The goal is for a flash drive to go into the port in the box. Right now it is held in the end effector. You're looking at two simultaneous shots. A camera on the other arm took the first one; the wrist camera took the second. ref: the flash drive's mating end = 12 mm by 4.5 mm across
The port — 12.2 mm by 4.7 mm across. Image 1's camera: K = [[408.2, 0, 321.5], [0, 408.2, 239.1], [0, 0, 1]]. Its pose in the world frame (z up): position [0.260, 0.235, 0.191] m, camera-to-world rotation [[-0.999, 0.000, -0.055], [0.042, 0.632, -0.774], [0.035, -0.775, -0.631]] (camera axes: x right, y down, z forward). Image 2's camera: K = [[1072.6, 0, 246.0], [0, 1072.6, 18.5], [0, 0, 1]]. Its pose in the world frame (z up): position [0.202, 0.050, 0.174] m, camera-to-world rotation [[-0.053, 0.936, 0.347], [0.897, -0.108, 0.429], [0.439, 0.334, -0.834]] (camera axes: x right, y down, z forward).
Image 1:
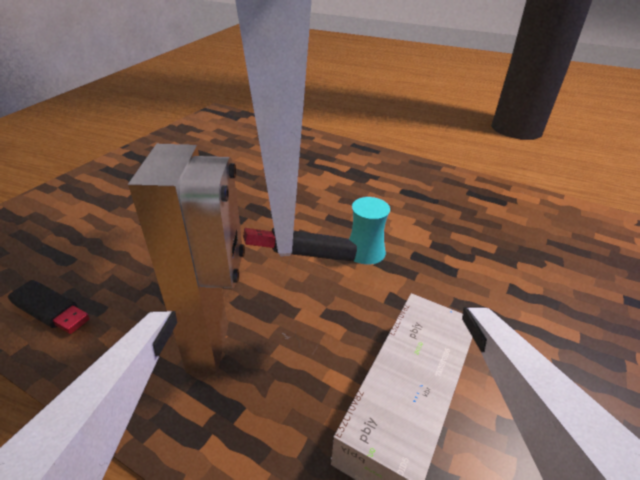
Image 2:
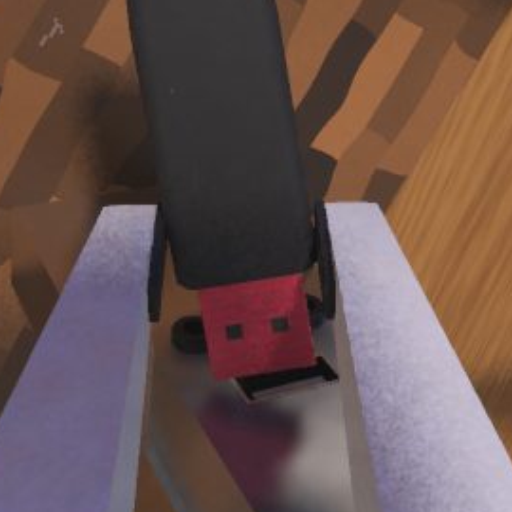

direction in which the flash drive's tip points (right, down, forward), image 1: [-0.94, -0.13, -0.30]
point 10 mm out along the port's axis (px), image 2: [295, 306]
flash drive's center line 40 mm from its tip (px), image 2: [206, 32]
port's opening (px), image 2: [286, 377]
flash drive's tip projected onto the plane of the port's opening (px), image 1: [236, 235]
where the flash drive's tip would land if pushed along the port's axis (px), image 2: [261, 390]
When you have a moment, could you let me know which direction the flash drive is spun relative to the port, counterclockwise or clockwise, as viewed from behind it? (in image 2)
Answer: Clockwise
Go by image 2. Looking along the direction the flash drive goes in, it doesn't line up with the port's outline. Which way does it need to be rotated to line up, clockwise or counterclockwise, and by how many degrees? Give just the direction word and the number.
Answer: counterclockwise 25
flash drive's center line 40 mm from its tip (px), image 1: [334, 247]
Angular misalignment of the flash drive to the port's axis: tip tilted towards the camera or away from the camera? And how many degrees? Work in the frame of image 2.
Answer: towards, 8 degrees
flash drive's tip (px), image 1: [244, 235]
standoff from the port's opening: 3.6 mm
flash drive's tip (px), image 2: [264, 364]
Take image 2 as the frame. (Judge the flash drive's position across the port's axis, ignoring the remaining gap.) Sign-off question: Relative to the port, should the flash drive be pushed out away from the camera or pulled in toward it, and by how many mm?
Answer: Out away from the camera, 2.9 mm
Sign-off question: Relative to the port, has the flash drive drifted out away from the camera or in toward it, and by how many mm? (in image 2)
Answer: In toward the camera, 2.9 mm
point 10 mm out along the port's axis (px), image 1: [259, 244]
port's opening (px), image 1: [234, 243]
